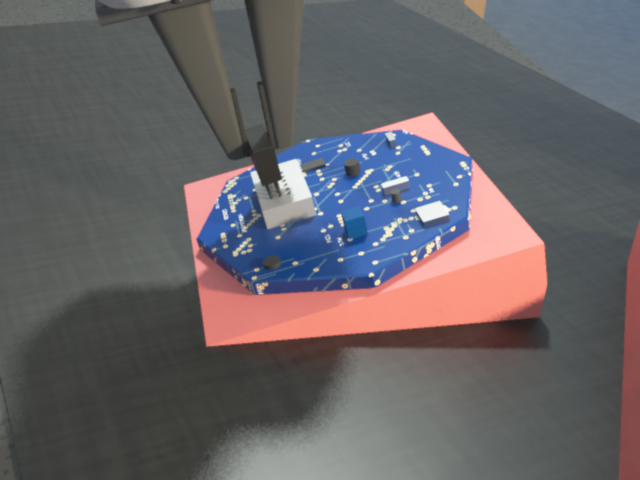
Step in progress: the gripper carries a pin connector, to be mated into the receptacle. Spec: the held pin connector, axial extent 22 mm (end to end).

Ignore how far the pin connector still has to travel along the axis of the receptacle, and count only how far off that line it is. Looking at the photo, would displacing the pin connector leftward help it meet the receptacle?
No
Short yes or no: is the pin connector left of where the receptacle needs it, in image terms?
Yes
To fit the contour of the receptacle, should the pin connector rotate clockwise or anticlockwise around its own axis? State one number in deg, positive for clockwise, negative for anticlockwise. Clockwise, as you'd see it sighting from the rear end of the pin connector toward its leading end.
2
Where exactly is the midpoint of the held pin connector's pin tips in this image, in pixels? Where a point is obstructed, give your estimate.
(271, 186)
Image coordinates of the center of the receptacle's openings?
(279, 184)
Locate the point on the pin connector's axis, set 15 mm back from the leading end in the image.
(262, 153)
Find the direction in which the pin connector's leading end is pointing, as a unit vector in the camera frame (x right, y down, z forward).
[0.21, 0.81, 0.54]
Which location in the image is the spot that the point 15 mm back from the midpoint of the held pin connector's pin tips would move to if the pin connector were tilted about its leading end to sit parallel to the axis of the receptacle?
(262, 153)
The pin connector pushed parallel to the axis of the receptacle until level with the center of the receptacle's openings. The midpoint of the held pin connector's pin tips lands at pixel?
(271, 187)
